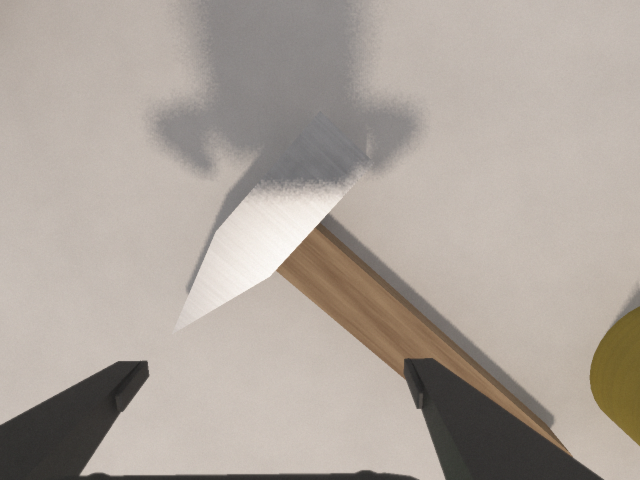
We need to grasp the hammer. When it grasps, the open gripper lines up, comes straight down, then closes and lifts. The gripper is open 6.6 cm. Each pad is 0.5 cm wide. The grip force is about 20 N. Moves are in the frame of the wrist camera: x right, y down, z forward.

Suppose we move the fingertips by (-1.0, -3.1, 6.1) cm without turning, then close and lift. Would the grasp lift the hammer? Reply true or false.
false

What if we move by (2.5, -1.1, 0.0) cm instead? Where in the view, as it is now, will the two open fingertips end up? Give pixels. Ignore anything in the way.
(243, 323) and (498, 321)

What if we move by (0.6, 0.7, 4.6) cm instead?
(219, 345) and (393, 344)

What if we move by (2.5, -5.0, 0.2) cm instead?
(246, 177) and (495, 175)
